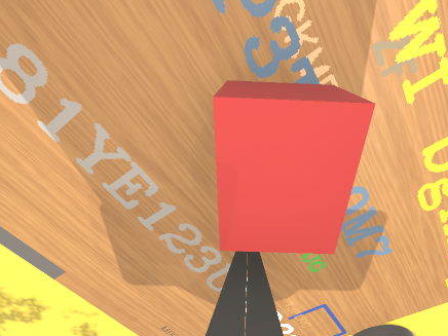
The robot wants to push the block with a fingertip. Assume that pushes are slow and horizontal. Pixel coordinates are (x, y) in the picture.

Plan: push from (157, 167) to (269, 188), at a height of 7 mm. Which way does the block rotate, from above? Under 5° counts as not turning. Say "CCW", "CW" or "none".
CCW
